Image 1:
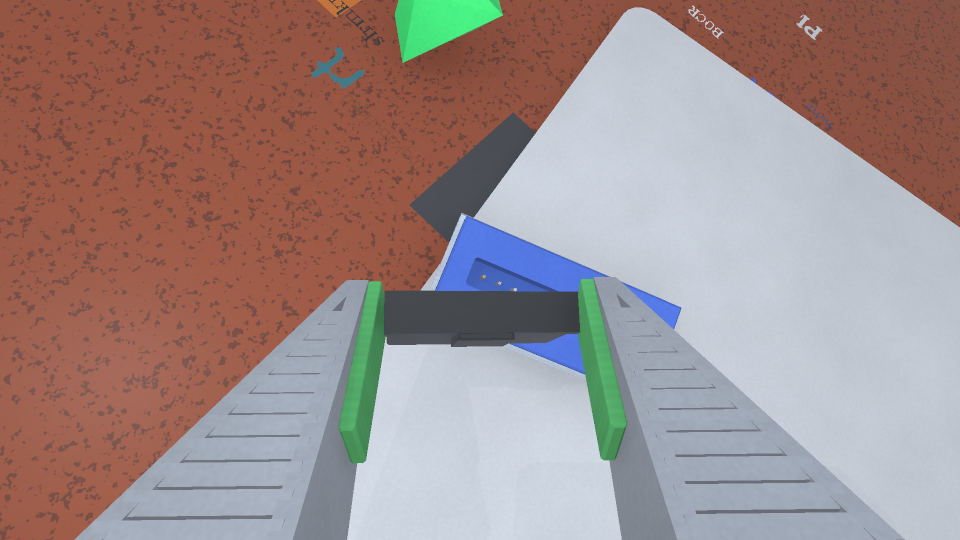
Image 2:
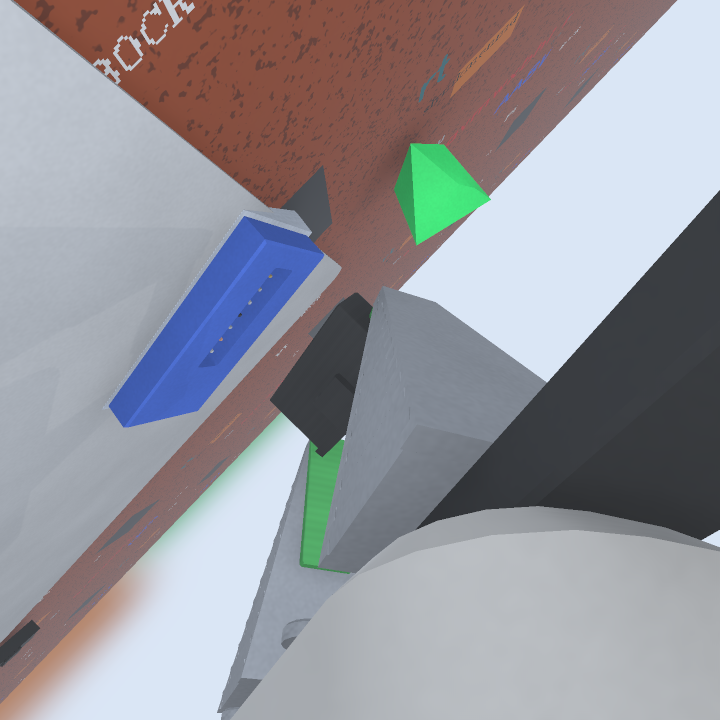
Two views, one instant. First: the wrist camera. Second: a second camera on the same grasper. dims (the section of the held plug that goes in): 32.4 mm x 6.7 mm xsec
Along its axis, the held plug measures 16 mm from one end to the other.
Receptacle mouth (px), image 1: (532, 295)
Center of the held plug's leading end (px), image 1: (469, 327)
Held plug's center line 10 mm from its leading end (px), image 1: (478, 318)
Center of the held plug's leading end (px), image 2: (308, 350)
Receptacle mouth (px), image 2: (244, 320)
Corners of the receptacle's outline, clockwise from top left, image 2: (275, 267), (293, 270), (217, 365), (197, 368)
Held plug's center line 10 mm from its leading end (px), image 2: (345, 386)
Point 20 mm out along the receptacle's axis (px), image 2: (295, 381)
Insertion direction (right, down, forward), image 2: [-0.64, -0.73, 0.23]
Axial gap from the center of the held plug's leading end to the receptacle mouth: 22 mm
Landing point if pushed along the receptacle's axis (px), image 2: (241, 271)
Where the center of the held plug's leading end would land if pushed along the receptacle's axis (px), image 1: (459, 325)
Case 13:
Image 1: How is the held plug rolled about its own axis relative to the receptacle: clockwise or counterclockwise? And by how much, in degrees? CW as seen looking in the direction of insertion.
Counterclockwise, 23°
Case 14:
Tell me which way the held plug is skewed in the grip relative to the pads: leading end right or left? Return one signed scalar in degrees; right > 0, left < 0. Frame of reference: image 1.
-11
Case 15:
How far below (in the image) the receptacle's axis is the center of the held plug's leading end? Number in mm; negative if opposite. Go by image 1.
7
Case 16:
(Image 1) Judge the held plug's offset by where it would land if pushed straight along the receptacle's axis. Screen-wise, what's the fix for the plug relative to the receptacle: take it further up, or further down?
Take it further up on the screen.
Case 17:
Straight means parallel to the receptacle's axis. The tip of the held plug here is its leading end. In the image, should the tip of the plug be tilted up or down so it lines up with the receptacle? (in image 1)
up
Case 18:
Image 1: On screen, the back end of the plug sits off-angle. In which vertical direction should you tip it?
Down
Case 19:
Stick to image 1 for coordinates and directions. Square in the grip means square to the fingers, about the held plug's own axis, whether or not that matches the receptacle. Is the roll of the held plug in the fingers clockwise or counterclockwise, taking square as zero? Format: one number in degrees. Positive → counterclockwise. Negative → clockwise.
2
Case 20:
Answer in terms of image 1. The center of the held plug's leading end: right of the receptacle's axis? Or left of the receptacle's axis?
Left
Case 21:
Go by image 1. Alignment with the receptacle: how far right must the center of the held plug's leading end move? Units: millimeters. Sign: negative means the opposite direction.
18
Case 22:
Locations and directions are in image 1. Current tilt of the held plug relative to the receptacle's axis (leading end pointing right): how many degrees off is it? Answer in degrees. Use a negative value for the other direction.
-4
